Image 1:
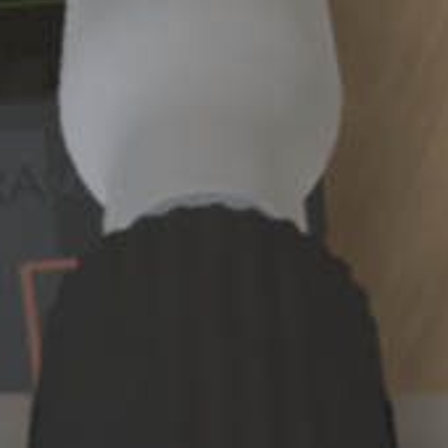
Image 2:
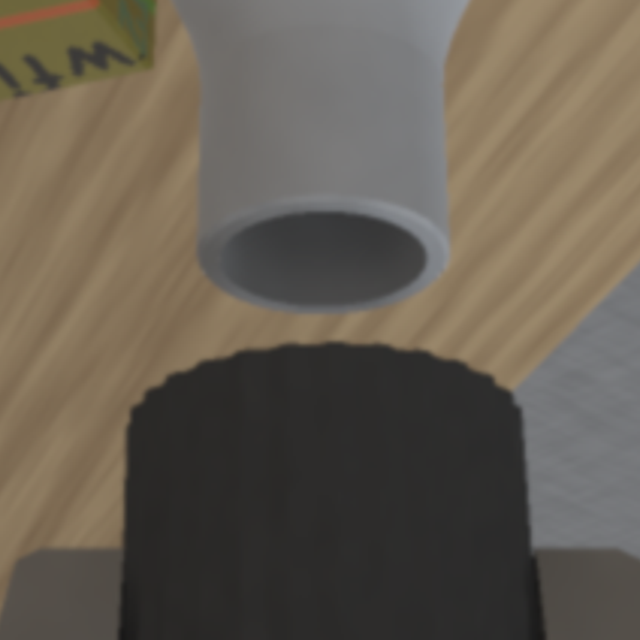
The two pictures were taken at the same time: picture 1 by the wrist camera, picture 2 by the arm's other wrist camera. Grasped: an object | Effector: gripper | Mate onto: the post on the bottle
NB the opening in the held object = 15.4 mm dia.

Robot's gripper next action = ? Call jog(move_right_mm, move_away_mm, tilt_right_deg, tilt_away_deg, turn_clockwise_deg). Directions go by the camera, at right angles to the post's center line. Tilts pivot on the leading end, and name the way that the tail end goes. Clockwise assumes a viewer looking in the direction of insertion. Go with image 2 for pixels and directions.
jog(0.0, -0.9, -1, 0, 0)
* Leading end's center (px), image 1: (210, 350)
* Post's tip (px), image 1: (207, 279)
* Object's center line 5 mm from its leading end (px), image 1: (211, 401)
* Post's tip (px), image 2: (323, 260)
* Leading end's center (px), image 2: (324, 427)
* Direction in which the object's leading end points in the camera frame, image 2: [-0.02, -0.80, 0.60]
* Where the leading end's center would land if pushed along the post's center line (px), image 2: (323, 268)
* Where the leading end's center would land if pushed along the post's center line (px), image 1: (207, 267)

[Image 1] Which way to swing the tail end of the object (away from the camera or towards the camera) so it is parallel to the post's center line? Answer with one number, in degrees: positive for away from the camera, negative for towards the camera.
0.0
